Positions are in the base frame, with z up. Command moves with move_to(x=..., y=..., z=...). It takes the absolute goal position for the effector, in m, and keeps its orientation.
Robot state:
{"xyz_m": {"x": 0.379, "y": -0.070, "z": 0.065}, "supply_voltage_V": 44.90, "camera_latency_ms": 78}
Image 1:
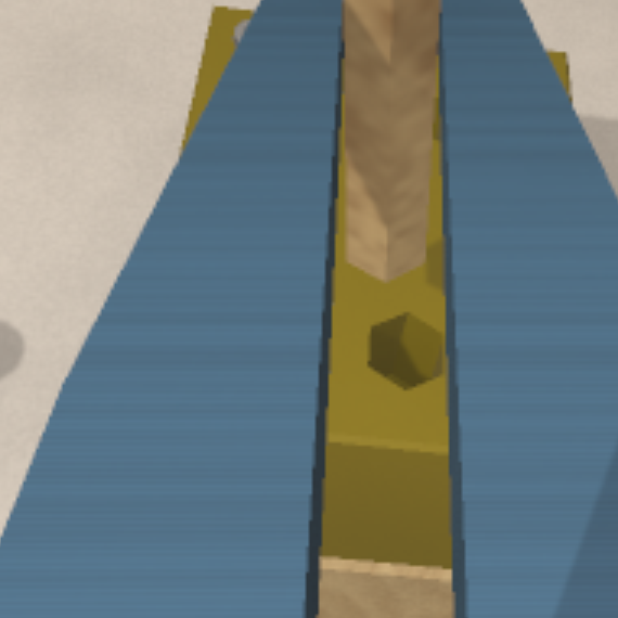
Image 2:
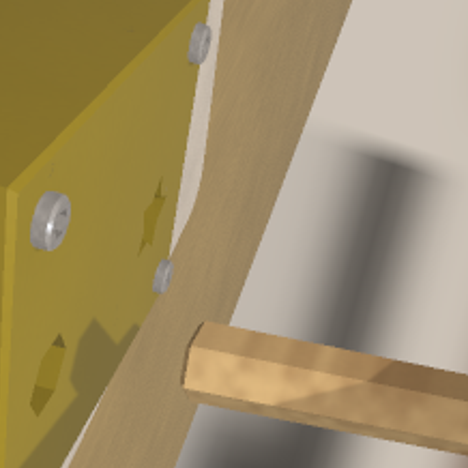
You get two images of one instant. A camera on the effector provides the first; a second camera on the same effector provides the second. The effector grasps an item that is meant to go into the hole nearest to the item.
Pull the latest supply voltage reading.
44.90 V
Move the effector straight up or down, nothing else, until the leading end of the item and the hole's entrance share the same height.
move_to(x=0.379, y=-0.070, z=0.053)
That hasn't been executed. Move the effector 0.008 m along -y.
move_to(x=0.379, y=-0.078, z=0.065)
